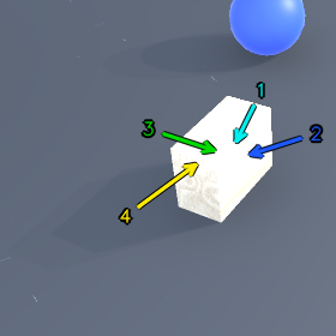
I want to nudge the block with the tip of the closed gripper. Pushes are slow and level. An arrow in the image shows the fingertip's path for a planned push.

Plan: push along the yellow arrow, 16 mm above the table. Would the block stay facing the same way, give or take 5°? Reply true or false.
false

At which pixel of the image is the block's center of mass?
[224, 157]

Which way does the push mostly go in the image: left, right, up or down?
right

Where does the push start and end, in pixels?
From [138, 206] to [195, 164]
